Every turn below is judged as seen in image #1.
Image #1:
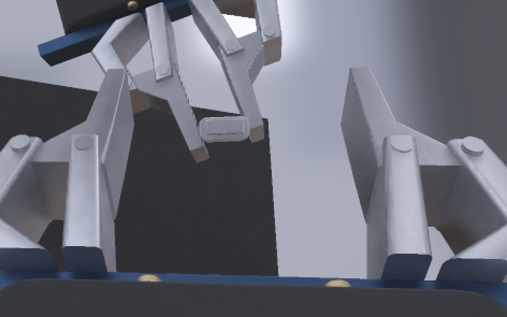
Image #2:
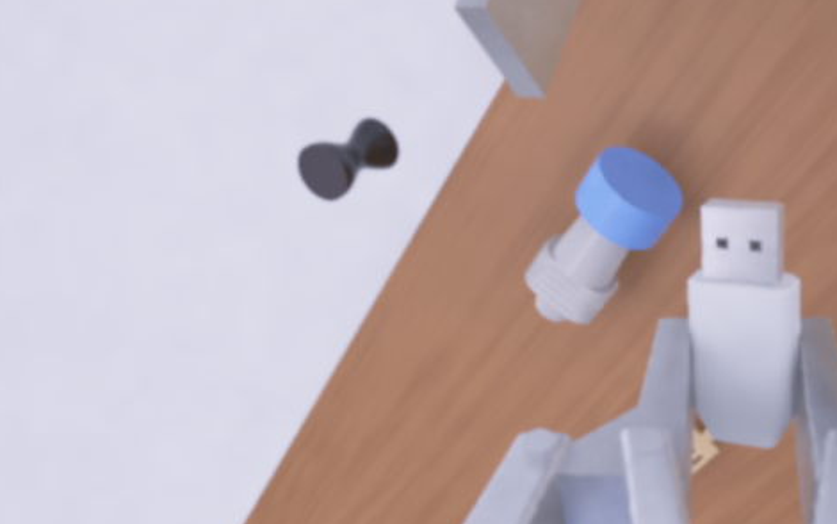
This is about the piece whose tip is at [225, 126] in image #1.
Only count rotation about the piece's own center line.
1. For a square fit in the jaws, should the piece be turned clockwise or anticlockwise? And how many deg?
anticlockwise, 18°
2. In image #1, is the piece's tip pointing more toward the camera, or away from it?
toward
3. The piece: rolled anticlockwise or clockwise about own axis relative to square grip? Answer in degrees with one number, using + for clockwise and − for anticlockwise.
18
